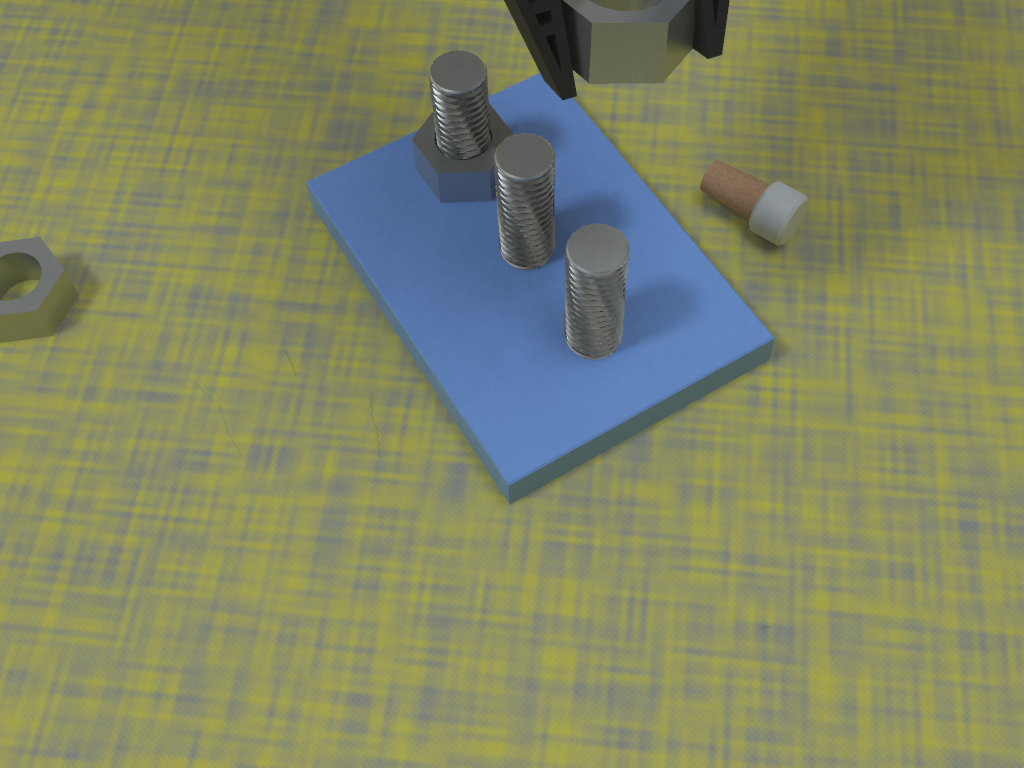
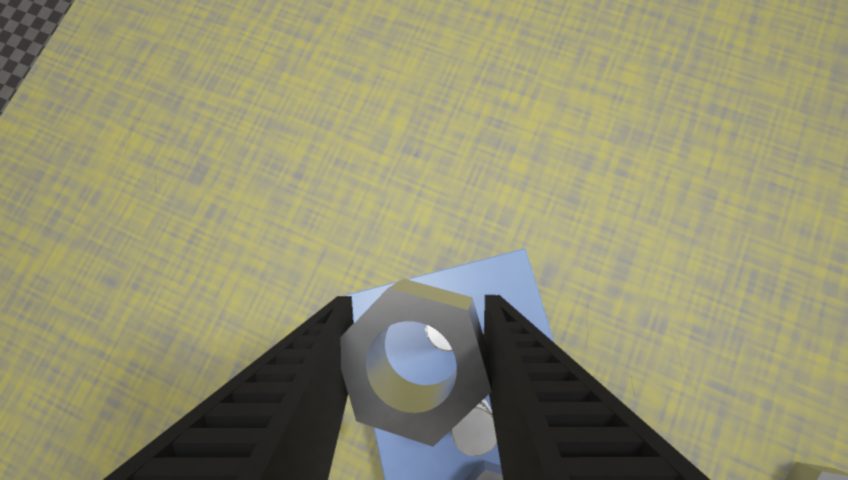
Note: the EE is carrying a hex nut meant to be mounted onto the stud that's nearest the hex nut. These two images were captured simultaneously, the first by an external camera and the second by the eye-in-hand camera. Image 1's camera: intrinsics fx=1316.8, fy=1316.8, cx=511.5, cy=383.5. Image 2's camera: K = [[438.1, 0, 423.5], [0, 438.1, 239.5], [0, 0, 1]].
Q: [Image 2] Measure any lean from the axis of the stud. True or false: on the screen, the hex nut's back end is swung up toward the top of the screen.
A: False
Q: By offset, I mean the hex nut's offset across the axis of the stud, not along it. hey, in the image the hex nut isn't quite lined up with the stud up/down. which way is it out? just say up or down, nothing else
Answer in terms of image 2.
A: down
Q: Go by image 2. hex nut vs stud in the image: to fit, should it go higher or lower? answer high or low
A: high
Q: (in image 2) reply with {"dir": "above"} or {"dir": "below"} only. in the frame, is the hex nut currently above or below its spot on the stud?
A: {"dir": "below"}
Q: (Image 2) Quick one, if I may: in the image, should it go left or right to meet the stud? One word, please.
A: right
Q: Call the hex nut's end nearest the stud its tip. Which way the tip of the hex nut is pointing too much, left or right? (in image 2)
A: It points too much to the right.
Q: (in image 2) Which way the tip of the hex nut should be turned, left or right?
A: It should be turned to the left.
